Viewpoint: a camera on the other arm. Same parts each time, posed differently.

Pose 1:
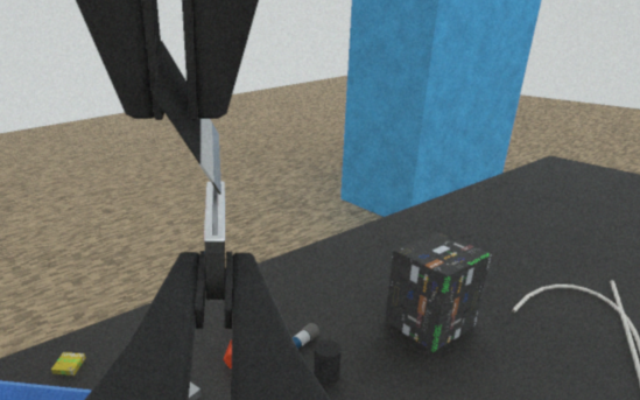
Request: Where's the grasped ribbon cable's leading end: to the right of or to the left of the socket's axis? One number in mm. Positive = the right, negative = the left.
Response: +1.4
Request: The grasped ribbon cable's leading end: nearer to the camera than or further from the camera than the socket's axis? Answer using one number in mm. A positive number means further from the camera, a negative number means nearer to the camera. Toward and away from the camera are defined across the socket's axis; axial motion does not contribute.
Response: -7.7
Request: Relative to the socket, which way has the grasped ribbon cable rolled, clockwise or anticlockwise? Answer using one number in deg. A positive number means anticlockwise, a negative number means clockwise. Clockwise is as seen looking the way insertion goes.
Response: 0.0
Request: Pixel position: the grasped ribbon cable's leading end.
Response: (219, 162)
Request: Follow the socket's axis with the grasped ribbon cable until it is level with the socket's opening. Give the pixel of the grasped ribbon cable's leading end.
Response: (220, 223)
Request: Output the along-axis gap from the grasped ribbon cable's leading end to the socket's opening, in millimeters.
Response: 19.3 mm

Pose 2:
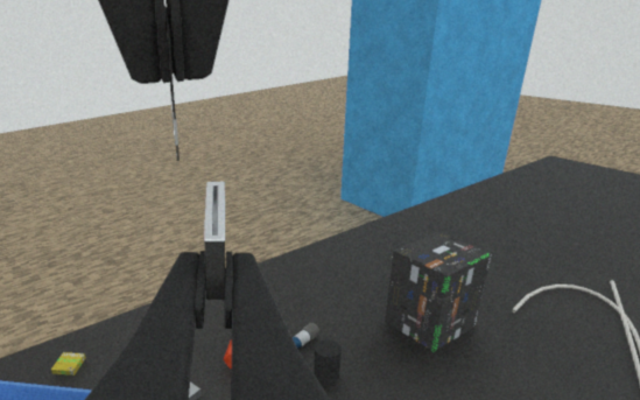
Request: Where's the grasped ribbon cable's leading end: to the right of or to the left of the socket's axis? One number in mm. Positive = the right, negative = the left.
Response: -9.8
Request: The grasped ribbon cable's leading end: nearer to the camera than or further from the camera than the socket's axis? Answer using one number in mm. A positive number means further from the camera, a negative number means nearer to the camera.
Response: -3.3
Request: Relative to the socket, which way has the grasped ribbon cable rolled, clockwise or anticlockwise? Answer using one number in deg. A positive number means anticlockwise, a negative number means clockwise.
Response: +7.4
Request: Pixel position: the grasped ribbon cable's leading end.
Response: (175, 139)
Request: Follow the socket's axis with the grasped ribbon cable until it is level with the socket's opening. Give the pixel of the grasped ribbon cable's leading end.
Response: (181, 215)
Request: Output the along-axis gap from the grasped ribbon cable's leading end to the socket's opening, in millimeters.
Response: 24.0 mm

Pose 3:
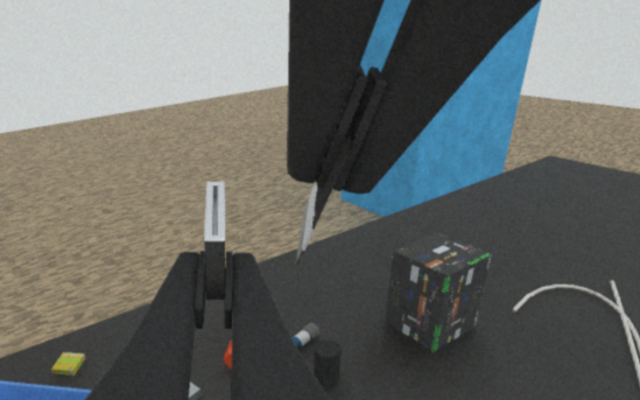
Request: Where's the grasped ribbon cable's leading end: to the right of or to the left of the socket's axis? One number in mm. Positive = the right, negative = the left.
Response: +23.6
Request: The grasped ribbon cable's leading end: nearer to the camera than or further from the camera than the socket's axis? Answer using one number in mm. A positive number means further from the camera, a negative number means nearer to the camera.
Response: -21.4
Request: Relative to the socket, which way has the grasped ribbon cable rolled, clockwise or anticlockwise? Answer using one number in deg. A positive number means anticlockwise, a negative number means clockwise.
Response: -13.1
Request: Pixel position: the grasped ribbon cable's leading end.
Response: (301, 233)
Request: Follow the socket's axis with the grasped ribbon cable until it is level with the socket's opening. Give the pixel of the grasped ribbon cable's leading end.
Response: (298, 257)
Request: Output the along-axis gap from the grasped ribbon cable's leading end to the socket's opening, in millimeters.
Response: 7.8 mm

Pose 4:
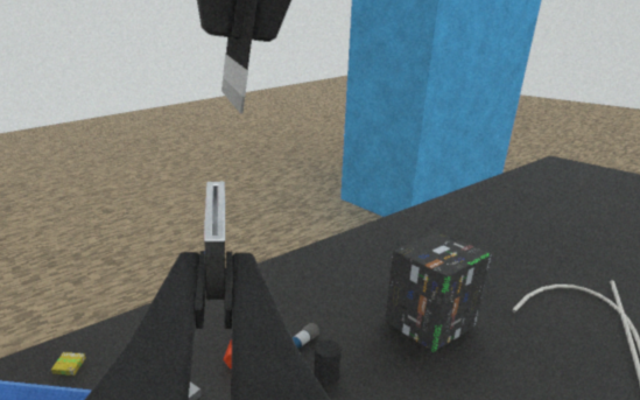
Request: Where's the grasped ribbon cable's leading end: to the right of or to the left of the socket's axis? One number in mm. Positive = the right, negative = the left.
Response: +4.8
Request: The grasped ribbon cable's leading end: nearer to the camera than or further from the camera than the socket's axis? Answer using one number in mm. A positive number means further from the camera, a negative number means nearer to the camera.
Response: +4.9
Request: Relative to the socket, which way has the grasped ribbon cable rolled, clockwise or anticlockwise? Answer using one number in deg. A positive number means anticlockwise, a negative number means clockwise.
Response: +10.1
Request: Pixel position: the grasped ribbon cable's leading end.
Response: (231, 101)
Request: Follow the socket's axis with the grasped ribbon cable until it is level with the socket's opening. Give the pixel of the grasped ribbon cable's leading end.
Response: (231, 198)
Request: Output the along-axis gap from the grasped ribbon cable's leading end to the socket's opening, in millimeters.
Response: 30.4 mm

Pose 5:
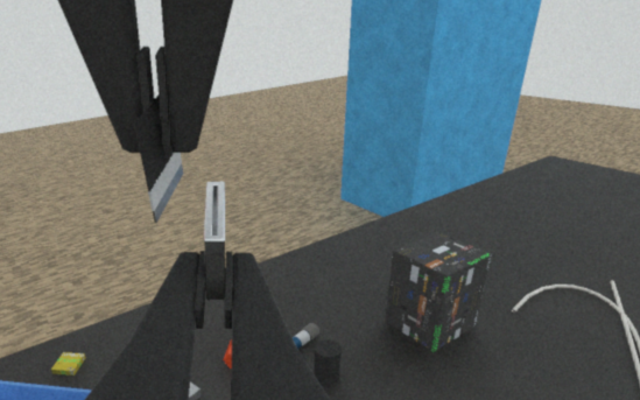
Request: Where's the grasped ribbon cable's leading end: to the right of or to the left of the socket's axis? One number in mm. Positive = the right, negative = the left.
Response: -13.0
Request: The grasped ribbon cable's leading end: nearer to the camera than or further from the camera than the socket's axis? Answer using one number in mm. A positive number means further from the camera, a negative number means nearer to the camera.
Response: +1.7
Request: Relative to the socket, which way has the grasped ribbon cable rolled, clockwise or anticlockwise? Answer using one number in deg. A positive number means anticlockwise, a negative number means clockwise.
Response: -12.8
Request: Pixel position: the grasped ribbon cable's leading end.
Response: (170, 196)
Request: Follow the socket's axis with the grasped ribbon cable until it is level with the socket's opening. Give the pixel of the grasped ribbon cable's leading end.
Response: (171, 207)
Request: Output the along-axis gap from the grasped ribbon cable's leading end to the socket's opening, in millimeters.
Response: 3.6 mm
